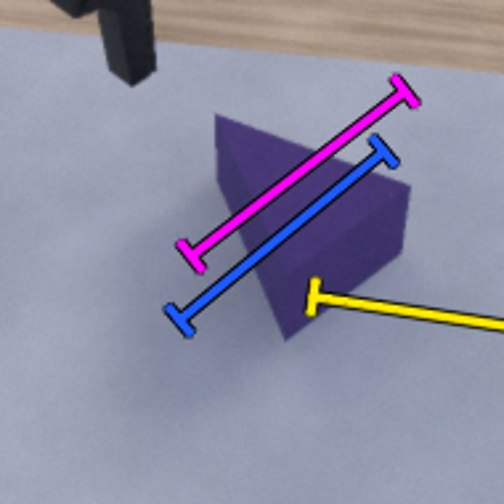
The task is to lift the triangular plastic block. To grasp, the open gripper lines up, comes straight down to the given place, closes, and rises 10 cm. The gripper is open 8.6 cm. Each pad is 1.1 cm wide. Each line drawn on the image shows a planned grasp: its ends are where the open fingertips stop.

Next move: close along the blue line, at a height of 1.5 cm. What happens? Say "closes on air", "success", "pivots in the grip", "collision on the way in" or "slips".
success
